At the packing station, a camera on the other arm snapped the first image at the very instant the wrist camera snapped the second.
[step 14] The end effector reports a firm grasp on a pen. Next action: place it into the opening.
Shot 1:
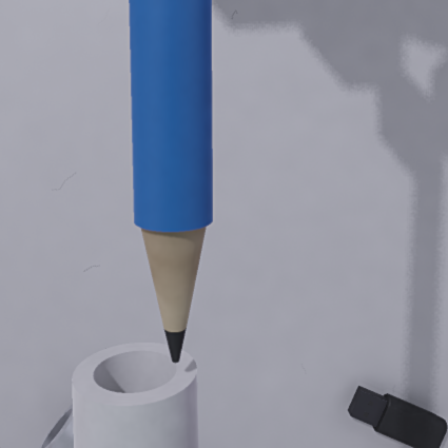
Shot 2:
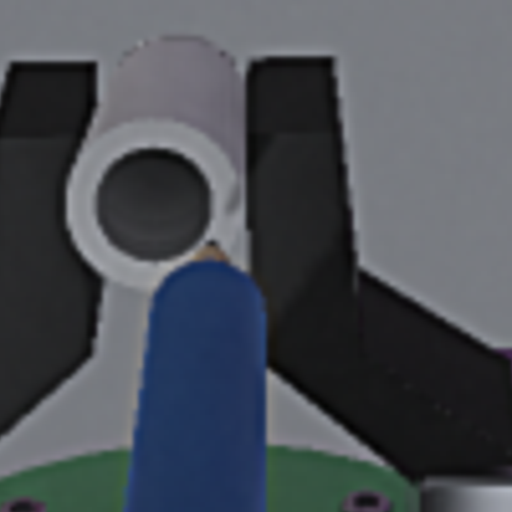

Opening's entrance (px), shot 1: (135, 370)
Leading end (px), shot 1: (175, 360)
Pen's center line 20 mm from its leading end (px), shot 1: (172, 166)
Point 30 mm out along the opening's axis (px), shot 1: (128, 88)
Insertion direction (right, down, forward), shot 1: [0.02, 1.00, 0.03]
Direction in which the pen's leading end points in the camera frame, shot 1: [0.01, 1.00, 0.10]
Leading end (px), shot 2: (211, 244)
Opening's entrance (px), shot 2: (154, 205)
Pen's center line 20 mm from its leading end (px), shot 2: (205, 342)
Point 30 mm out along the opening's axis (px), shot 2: (127, 321)
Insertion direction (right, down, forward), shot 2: [-0.03, -0.16, 0.99]
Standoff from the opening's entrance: 0.21 cm
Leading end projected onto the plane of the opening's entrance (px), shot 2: (212, 237)
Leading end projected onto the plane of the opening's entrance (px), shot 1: (176, 380)
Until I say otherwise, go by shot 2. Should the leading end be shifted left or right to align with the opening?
Left
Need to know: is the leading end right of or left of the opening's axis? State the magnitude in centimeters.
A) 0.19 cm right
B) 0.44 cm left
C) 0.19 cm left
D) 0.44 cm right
D
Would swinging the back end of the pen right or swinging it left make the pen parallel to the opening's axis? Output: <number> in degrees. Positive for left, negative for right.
1
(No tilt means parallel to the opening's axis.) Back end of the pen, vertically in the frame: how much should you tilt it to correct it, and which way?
4°, up
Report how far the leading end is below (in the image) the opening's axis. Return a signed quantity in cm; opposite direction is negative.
0.25
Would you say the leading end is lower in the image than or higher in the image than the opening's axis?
Lower
